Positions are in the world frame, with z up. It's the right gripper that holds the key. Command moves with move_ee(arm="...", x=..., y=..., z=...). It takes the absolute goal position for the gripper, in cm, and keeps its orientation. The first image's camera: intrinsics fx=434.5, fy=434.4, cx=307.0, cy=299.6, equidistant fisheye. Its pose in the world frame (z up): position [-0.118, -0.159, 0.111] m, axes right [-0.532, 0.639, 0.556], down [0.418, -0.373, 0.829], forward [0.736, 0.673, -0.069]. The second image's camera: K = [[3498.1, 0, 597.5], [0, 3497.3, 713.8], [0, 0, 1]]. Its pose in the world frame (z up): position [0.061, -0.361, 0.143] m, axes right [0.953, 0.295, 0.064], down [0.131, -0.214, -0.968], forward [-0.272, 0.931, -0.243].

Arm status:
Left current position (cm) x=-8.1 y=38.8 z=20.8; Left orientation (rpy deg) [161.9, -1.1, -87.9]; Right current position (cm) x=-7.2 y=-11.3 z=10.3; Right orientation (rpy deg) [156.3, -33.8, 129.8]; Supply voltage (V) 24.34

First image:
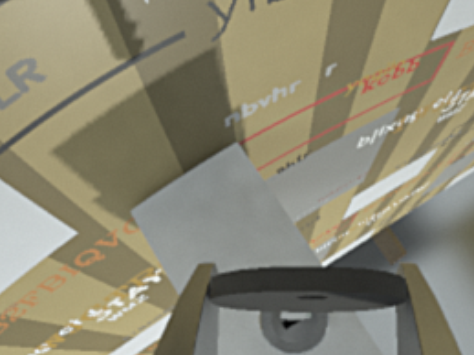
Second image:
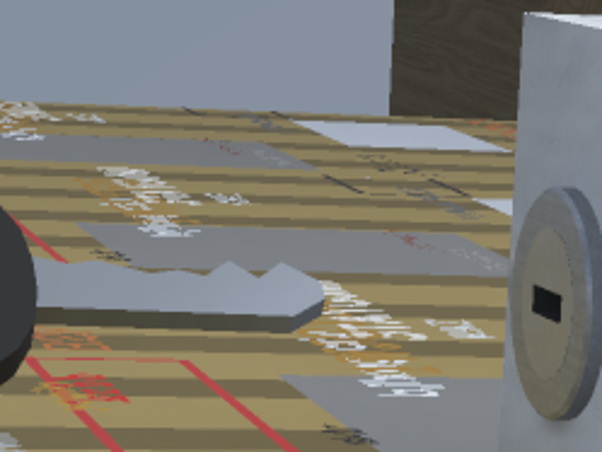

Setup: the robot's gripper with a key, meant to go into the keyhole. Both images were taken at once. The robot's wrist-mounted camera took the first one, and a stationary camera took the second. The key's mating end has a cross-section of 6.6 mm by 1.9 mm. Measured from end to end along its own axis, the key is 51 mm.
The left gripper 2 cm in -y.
move_ee(arm="left", x=-8.1, y=36.8, z=20.8)
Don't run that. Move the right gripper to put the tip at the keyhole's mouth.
move_ee(arm="right", x=-5.7, y=-10.1, z=10.3)
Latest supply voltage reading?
24.34 V
